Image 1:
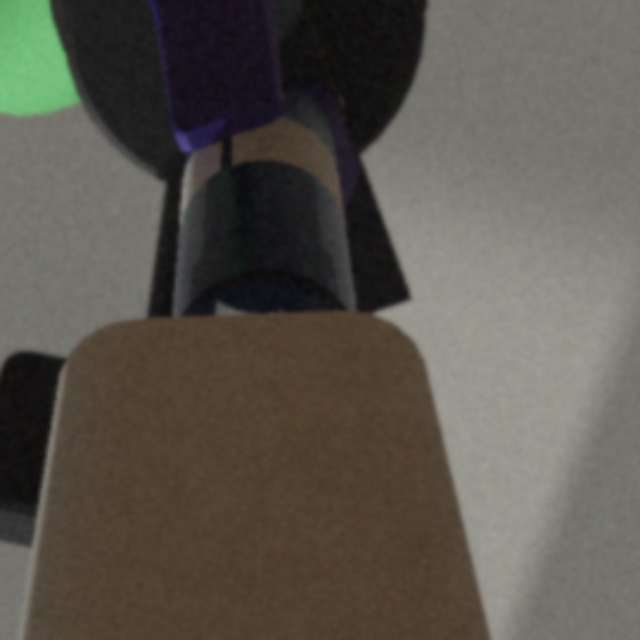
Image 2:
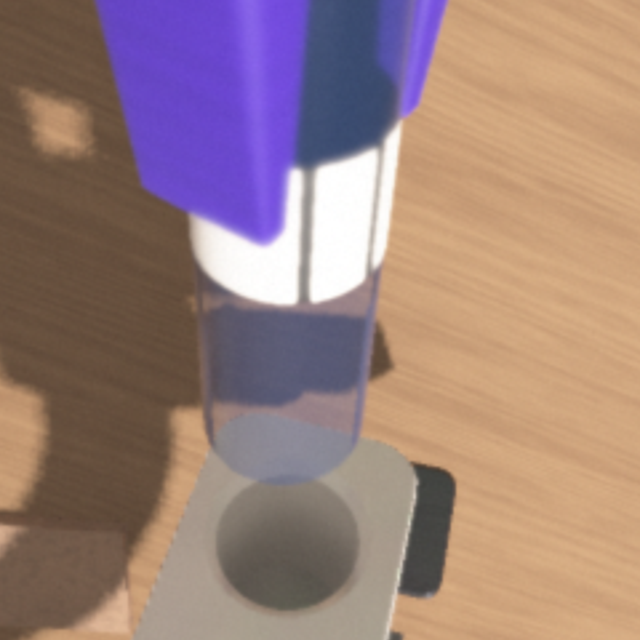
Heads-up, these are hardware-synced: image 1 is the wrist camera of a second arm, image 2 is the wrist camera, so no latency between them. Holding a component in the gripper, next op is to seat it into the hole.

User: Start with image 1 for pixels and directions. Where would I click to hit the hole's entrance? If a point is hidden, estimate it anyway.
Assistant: (253, 500)
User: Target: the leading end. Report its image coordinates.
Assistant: (265, 361)
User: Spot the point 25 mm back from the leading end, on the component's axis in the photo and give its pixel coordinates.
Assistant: (263, 269)
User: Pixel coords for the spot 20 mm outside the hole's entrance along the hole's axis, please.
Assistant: (248, 399)
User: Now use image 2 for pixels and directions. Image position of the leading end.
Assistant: (283, 417)
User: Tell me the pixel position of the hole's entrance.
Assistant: (288, 533)
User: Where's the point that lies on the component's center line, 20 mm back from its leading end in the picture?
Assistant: (286, 318)
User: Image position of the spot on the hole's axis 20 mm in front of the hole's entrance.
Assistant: (294, 457)
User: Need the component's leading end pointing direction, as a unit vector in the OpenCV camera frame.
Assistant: [-0.06, 0.75, 0.66]
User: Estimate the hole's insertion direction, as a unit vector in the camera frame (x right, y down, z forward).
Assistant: [-0.08, 0.76, 0.65]
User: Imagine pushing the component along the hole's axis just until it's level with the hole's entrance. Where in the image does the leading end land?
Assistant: (276, 525)
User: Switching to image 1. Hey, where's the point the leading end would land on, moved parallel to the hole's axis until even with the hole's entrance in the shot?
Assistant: (274, 493)
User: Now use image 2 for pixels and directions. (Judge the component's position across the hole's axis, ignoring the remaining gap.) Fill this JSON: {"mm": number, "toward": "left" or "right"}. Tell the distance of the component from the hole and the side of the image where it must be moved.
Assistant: {"mm": 2, "toward": "right"}
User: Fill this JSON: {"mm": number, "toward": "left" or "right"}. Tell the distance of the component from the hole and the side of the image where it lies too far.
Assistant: {"mm": 2, "toward": "left"}
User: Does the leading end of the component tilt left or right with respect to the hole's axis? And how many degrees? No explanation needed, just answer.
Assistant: 1° right
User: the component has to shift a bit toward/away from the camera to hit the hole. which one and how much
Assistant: toward, 1 mm
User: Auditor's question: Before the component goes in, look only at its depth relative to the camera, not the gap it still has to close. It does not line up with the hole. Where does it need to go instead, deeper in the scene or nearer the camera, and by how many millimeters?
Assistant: Nearer the camera, 1 mm
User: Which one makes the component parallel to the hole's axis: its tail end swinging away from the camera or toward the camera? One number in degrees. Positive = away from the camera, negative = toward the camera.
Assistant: +1
